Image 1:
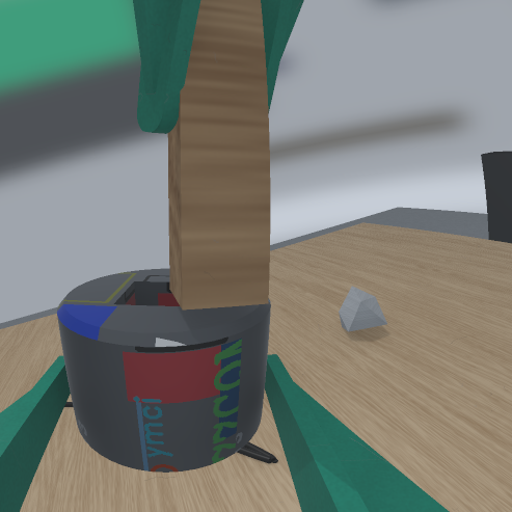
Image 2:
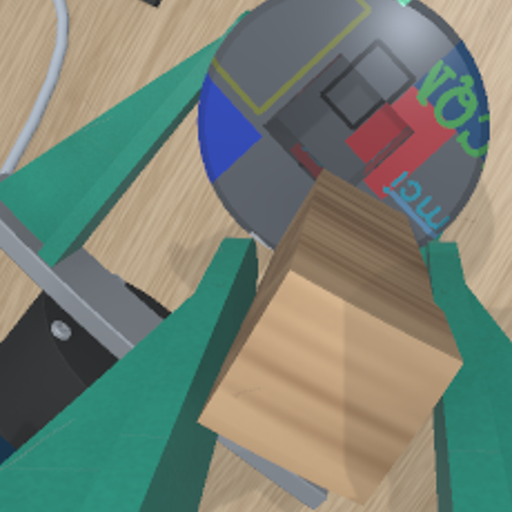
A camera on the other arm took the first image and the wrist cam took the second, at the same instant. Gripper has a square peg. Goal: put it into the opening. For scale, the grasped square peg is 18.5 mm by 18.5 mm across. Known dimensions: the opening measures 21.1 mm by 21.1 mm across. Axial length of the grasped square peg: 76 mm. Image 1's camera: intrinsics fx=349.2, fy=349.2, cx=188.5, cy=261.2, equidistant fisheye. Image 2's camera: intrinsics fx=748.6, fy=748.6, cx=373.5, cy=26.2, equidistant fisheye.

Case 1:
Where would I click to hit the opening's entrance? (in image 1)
(161, 292)
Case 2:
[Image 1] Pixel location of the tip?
(215, 296)
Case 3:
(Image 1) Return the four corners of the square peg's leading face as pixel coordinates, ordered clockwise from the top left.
(170, 289), (240, 285), (268, 303), (182, 309)
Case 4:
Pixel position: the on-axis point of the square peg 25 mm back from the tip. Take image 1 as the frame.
(215, 186)
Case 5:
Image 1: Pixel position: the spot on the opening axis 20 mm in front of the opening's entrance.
(159, 219)
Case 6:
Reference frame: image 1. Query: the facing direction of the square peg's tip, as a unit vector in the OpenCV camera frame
[0.01, 0.99, 0.15]
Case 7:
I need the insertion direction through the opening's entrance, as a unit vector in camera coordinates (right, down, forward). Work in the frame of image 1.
[0.02, 0.98, 0.22]
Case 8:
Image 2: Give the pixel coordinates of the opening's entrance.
(338, 129)
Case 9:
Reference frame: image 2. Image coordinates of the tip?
(340, 233)
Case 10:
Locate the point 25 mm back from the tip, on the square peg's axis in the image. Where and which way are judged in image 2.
(338, 264)
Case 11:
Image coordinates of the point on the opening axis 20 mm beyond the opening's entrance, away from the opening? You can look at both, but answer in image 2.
(329, 143)
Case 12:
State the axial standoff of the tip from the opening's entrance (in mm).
3.6
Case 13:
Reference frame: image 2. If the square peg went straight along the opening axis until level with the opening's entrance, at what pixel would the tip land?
(341, 228)
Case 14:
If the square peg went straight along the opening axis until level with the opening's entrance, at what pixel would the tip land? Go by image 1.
(215, 310)
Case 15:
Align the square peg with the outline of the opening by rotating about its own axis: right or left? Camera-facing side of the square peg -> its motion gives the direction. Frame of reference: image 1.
Left
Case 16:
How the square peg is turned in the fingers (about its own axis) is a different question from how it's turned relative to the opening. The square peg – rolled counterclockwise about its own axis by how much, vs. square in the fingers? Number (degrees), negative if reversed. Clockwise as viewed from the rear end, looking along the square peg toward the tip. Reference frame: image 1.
-30
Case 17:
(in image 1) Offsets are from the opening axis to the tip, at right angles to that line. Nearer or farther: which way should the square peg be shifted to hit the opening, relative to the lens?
Farther
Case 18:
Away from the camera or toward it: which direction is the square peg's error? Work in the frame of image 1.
Toward the camera.
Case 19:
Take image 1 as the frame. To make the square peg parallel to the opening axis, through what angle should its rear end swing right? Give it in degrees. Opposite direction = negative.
0
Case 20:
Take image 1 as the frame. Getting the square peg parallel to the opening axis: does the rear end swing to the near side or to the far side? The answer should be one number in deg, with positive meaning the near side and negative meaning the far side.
4
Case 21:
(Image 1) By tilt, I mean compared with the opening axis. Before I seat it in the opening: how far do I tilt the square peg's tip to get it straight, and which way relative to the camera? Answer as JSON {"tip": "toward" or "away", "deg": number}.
{"tip": "away", "deg": 4}
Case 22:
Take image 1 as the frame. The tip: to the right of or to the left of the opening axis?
Right
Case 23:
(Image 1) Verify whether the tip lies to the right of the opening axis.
Yes
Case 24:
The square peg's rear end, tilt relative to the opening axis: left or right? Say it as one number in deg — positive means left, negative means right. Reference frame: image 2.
-3
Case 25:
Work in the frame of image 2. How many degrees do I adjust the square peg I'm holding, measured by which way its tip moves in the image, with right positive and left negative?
3°
